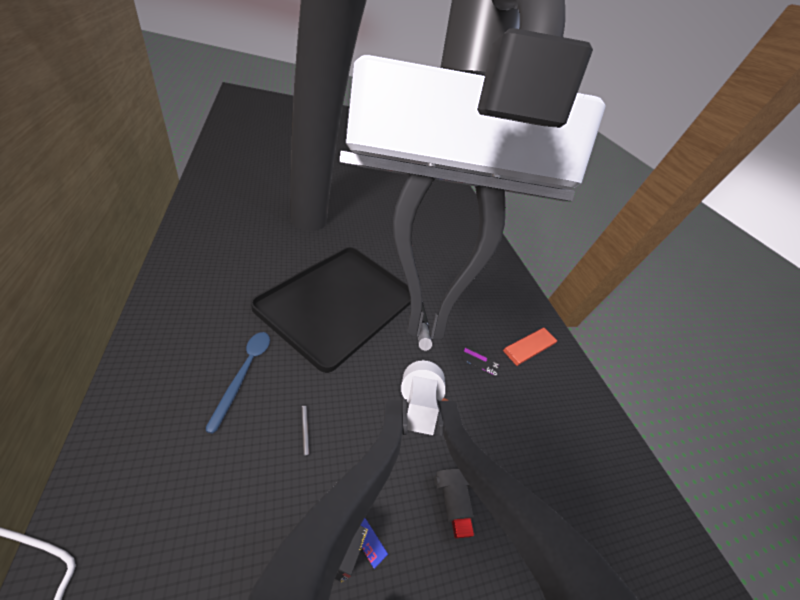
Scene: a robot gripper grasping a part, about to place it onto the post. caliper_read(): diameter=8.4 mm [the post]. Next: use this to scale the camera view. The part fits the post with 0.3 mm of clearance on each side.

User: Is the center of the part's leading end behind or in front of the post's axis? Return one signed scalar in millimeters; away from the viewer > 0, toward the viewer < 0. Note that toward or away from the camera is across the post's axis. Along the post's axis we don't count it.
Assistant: -9
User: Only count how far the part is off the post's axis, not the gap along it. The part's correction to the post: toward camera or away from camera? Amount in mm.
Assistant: Away from camera, 9 mm.
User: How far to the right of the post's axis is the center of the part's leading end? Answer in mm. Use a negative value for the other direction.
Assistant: -4
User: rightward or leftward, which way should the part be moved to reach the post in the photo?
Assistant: rightward
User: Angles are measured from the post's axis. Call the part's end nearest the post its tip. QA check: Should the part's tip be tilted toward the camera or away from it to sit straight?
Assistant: The tip should be tilted 3° away from the camera.
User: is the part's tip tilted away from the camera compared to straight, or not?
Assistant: no
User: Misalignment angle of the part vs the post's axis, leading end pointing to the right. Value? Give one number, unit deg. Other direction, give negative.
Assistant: 6
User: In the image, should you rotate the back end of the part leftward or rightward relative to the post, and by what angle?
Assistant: Rightward, 6°
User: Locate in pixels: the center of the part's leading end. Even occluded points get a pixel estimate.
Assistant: (423, 379)
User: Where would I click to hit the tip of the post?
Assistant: (425, 344)
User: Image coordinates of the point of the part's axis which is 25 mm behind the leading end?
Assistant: (421, 413)
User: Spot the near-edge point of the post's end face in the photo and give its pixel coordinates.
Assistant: (424, 338)
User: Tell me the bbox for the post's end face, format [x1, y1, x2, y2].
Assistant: [418, 338, 431, 350]
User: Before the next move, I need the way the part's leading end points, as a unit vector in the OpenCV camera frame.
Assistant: [0.10, -0.28, 0.95]
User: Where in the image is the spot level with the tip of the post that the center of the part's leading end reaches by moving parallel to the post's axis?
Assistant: (417, 332)
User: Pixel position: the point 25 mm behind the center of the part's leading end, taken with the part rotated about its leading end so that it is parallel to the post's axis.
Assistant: (428, 410)
